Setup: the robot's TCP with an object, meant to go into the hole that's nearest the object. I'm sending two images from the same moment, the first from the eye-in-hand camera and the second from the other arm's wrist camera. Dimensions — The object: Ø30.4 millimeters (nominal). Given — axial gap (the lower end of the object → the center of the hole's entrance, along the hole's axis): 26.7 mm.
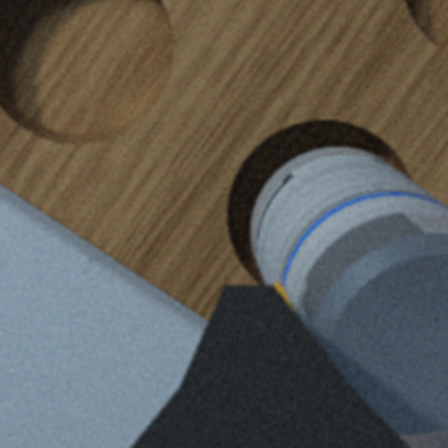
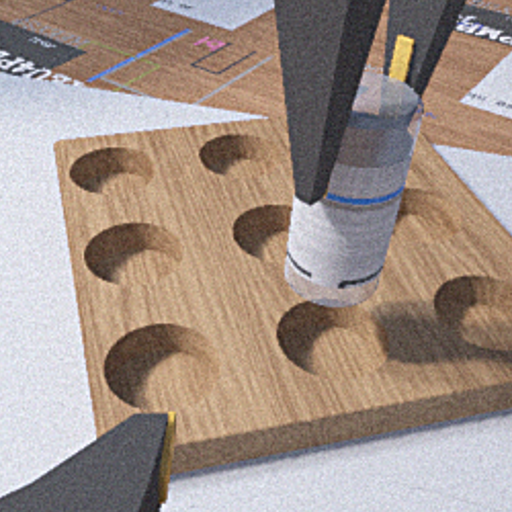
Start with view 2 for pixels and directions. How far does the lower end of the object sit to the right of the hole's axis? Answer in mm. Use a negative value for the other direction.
-4.4
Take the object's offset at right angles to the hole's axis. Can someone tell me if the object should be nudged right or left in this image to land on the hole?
It should be nudged right.
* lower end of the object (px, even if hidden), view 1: (333, 227)
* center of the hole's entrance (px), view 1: (321, 213)
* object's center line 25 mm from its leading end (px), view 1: (363, 266)
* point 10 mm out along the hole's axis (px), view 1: (330, 225)
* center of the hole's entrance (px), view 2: (332, 336)
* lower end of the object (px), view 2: (330, 279)
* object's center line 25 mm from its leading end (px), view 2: (342, 217)
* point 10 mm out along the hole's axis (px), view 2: (336, 316)
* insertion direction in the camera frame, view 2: [-0.01, 0.72, 0.69]
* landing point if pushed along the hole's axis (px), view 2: (319, 335)
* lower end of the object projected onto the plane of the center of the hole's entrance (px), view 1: (309, 196)
